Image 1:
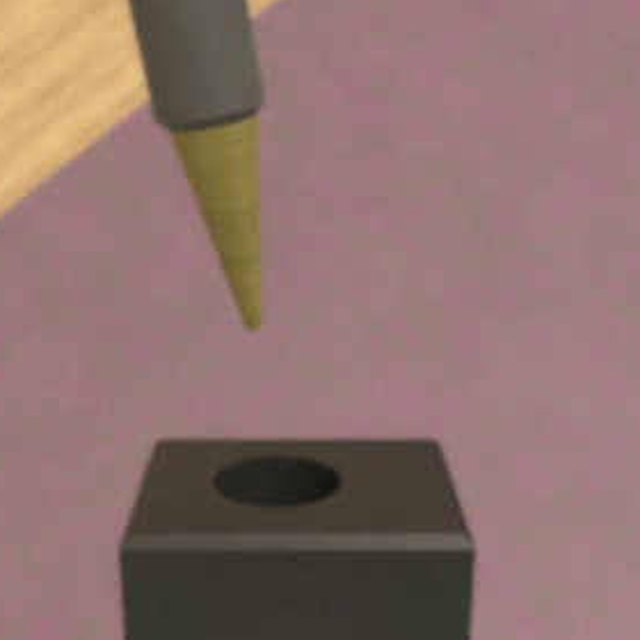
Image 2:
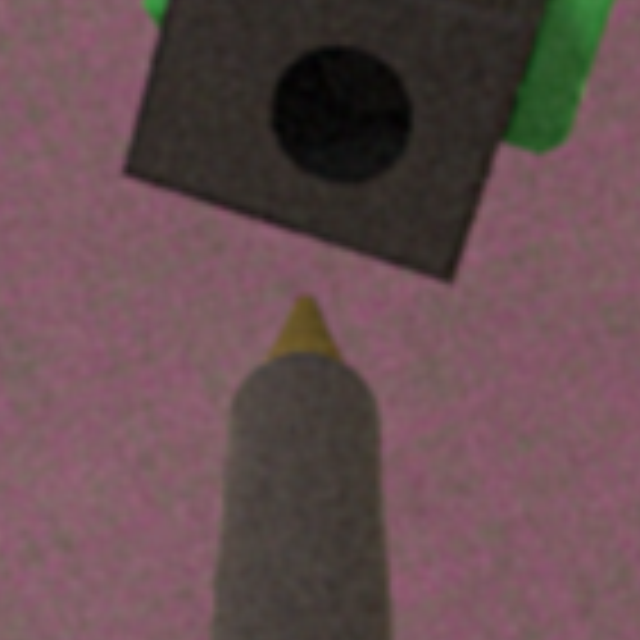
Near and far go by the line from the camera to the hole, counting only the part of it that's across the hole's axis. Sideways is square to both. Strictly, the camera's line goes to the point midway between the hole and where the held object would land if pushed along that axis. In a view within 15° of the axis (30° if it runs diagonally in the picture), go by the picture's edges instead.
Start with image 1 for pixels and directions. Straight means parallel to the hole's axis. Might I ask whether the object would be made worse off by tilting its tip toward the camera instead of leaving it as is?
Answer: No
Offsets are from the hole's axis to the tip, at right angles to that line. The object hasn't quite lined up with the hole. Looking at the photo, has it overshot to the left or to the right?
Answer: It has overshot to the left.
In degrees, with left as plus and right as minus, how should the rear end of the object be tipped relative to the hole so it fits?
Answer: -10°
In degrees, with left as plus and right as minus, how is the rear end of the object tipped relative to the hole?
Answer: +10°
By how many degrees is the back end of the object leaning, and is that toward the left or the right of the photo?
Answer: 10°, toward the left.
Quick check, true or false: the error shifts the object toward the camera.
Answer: False
